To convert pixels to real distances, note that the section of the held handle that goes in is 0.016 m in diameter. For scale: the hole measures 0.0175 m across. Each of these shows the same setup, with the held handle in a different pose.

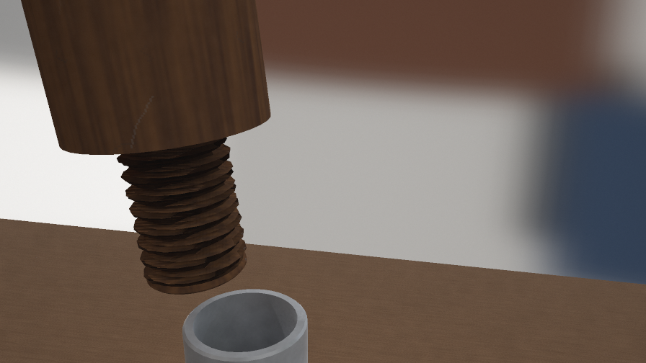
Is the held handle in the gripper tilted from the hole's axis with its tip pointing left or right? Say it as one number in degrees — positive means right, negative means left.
5

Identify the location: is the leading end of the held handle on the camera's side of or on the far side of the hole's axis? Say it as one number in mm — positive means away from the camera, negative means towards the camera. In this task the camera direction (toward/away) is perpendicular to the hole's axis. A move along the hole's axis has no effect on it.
-2

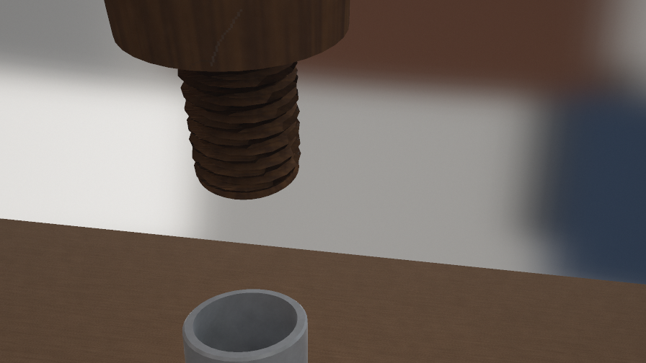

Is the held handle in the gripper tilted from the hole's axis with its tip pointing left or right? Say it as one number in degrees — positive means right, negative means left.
3

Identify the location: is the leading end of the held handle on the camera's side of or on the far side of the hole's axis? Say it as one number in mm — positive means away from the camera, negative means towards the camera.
0

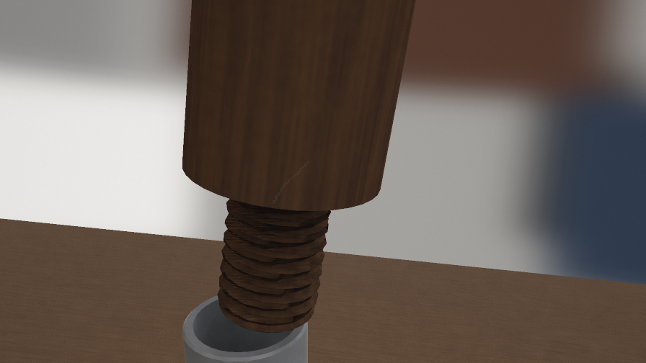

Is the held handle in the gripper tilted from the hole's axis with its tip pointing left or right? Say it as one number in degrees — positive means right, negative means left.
-8

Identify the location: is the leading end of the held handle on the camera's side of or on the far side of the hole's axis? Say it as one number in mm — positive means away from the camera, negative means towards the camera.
-3

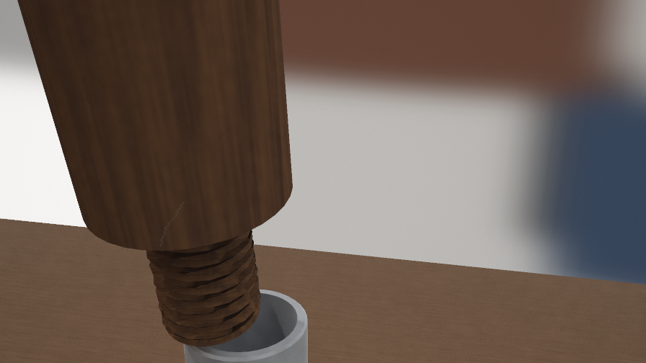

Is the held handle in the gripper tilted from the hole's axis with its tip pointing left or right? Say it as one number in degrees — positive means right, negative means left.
4

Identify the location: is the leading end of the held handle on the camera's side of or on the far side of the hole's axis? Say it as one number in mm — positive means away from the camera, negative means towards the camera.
-1
